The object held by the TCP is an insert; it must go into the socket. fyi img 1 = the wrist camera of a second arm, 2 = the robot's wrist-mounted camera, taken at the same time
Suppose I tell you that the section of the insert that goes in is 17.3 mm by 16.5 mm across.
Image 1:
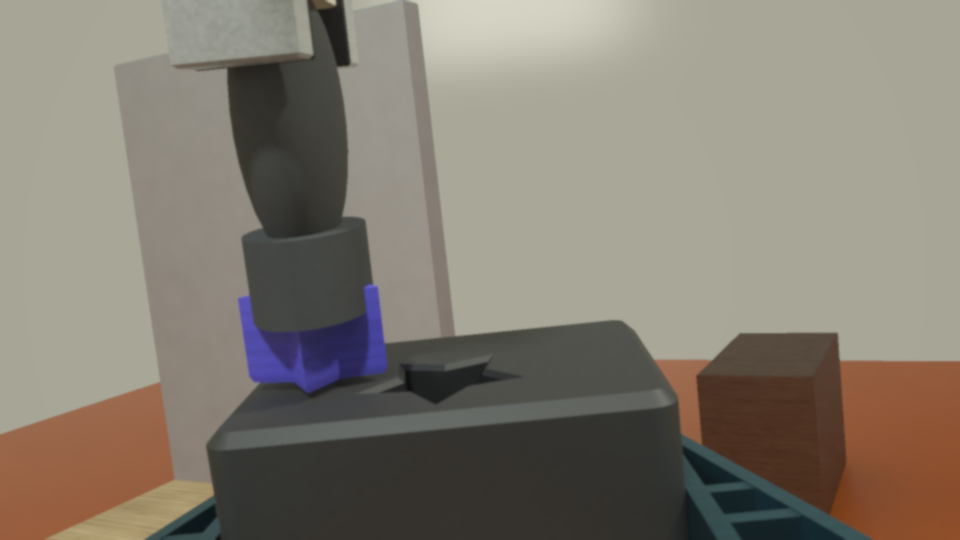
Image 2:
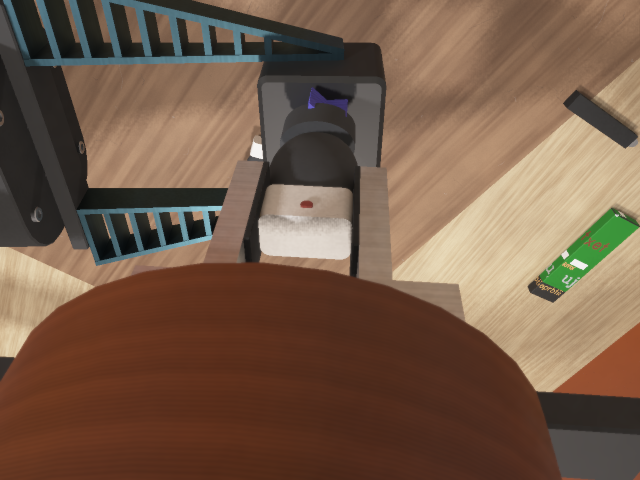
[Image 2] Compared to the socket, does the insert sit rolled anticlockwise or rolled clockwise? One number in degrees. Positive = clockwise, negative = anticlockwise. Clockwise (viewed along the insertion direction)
1

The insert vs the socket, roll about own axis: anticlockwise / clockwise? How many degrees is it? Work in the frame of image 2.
clockwise, 1°

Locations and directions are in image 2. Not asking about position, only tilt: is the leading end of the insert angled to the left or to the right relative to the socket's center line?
right

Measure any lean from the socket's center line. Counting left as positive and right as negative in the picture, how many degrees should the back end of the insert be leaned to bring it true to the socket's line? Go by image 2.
-2°

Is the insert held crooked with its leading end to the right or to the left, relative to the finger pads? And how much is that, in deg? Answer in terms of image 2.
0°

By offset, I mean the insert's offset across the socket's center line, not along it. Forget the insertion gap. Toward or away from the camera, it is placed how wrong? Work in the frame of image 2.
Too much toward the camera

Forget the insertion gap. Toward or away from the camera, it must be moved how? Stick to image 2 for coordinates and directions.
Away from the camera

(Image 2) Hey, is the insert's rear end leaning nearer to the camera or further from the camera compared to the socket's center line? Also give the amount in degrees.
further, 1°

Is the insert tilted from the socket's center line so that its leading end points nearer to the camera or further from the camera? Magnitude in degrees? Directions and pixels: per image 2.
nearer, 1°
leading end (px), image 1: (323, 370)
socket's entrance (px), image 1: (441, 377)
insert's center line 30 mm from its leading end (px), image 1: (292, 132)
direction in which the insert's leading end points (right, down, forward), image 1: [0.09, 0.98, 0.19]
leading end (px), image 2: (321, 114)
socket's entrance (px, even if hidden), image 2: (308, 157)
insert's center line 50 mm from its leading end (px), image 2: (307, 220)
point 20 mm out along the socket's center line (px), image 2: (305, 194)
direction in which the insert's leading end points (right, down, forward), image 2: [0.06, -0.64, 0.76]
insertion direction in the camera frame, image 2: [0.04, -0.63, 0.78]
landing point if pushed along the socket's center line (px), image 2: (321, 112)
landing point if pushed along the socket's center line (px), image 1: (325, 380)
